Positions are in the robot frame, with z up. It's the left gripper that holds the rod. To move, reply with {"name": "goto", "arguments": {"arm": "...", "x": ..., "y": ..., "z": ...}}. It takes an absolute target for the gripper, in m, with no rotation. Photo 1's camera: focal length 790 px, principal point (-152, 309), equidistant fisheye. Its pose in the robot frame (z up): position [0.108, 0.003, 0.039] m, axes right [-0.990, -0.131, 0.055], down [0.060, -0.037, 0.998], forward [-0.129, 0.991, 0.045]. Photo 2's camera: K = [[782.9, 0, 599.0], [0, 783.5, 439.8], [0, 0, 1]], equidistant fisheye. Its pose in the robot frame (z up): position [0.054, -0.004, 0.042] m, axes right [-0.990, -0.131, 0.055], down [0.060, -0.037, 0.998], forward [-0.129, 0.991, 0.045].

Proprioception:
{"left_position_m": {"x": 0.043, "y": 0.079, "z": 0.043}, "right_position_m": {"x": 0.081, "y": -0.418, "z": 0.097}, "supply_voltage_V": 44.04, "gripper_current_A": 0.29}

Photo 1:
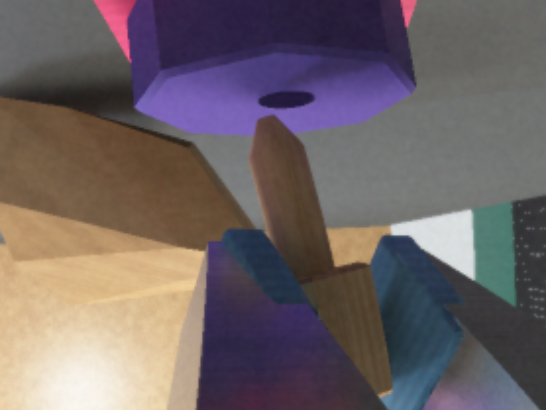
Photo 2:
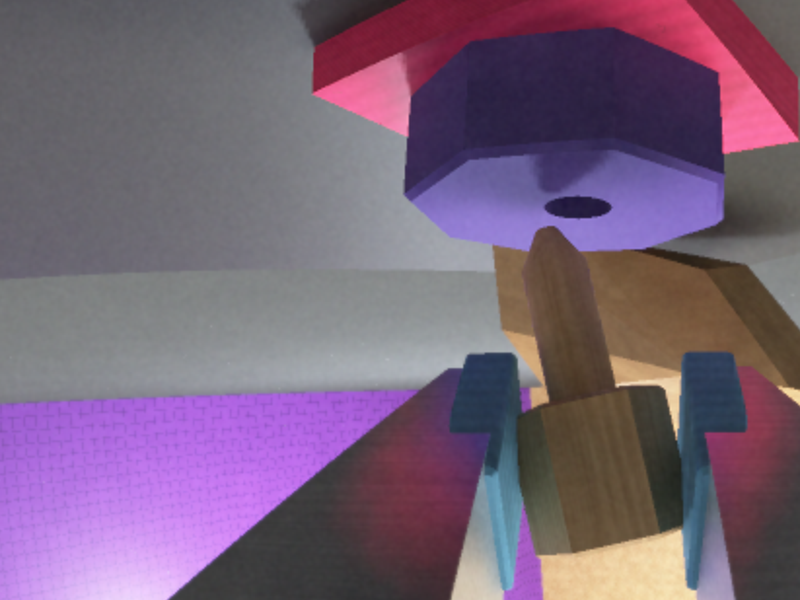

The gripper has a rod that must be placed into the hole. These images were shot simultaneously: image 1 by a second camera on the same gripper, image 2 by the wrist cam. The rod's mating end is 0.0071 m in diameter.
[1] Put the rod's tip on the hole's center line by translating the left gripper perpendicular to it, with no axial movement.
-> {"name": "goto", "arguments": {"arm": "left", "x": 0.040, "y": 0.079, "z": 0.043}}
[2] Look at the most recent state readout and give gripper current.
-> 0.29 A
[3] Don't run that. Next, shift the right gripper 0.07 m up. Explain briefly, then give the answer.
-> Now at {"x": 0.081, "y": -0.418, "z": 0.097}
Move by {"x": 0.000, "y": 0.000, "z": 0.070}
x: 0.081 + 0.000 = 0.081
y: -0.418 + 0.000 = -0.418
z: 0.097 + 0.070 = 0.167
Answer: {"name": "goto", "arguments": {"arm": "right", "x": 0.081, "y": -0.418, "z": 0.167}}
